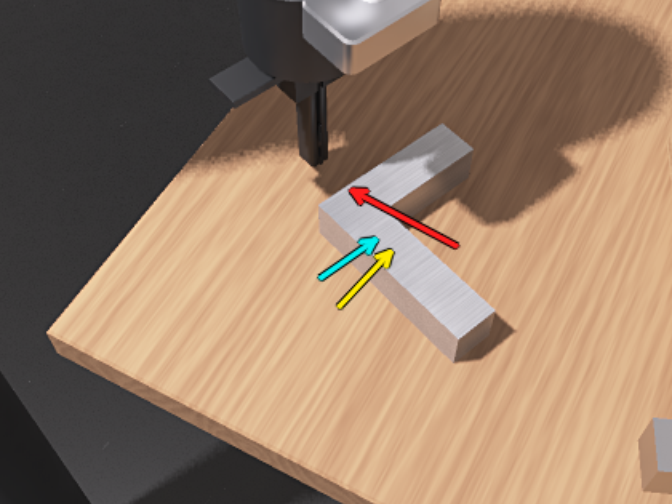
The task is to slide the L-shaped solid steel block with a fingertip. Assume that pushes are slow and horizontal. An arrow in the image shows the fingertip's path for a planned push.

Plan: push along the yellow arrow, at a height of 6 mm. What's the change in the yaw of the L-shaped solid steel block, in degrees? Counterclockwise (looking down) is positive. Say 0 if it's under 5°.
0
